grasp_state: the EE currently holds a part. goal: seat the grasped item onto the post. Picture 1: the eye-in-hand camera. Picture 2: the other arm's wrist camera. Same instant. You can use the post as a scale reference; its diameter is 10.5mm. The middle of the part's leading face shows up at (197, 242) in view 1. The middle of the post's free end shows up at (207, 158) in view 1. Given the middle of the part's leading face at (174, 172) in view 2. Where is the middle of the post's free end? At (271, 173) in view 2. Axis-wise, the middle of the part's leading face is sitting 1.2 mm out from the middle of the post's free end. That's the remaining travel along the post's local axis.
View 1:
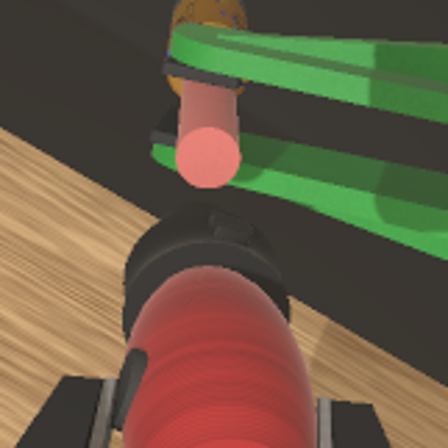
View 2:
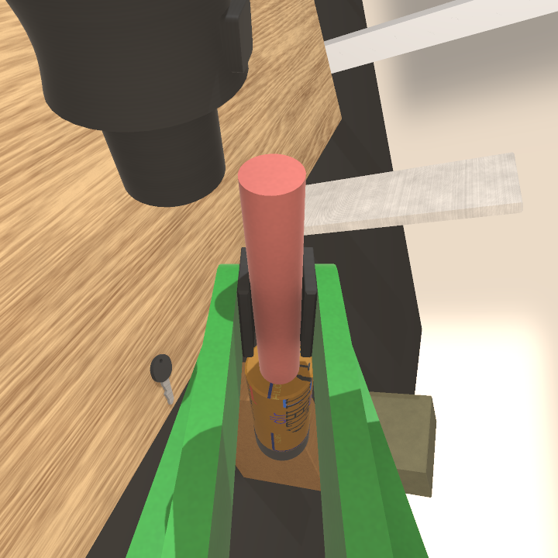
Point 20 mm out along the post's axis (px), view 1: (207, 202)
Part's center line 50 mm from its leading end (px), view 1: (215, 397)
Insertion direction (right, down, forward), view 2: [0.02, 0.64, 0.77]
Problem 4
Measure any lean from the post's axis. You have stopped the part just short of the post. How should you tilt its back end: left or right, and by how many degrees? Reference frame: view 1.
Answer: Left, 3.3°
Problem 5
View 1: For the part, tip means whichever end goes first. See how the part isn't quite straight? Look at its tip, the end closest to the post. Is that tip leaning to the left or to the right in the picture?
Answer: Left
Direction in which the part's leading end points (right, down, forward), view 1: [-0.02, -0.45, 0.89]
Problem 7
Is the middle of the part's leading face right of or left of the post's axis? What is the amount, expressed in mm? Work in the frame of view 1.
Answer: Left, 1 mm
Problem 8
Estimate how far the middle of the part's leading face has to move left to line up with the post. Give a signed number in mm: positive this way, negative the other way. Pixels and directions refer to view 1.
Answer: -1
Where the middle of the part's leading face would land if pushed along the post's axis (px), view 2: (176, 179)
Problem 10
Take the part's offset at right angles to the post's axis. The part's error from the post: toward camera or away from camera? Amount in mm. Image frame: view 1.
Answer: Away from camera, 14 mm.
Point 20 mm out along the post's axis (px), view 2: (266, 32)
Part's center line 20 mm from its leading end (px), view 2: (137, 31)
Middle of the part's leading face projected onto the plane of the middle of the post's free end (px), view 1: (197, 240)
